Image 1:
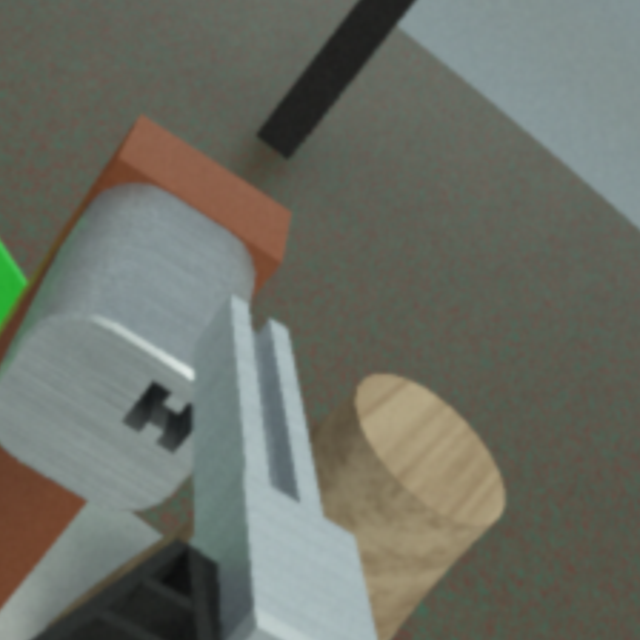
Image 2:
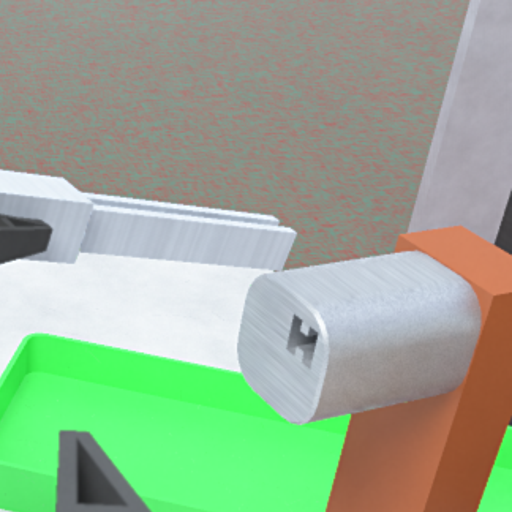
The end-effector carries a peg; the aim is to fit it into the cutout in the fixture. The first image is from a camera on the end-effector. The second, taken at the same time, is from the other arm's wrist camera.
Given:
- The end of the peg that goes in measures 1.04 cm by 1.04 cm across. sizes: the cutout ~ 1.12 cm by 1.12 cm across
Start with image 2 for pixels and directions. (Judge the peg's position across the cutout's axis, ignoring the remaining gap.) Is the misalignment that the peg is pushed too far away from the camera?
No
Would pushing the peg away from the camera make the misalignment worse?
No
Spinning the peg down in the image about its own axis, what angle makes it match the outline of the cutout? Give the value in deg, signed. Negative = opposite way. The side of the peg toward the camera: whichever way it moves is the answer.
0.0
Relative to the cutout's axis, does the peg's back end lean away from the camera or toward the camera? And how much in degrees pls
8.9° toward
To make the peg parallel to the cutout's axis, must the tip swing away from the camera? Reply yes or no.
no
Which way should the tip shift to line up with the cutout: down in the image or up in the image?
down
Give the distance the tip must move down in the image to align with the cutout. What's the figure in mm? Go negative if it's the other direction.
26
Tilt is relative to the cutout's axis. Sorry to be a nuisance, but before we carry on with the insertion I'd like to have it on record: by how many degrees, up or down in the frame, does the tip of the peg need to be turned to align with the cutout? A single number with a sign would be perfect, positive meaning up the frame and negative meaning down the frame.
+10.3°
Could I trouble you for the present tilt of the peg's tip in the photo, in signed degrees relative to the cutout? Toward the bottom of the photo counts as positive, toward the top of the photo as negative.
+10.3°
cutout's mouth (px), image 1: (163, 417)
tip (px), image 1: (239, 337)
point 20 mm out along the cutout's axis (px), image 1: (142, 488)
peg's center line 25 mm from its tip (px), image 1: (246, 406)
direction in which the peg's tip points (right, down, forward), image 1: [0.00, -0.46, 0.89]
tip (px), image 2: (276, 243)
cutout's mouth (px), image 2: (301, 341)
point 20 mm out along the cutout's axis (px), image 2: (239, 353)
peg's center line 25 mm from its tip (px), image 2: (199, 235)
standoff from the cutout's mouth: 14 mm
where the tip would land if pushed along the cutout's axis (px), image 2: (320, 237)
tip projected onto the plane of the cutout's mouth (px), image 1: (249, 294)
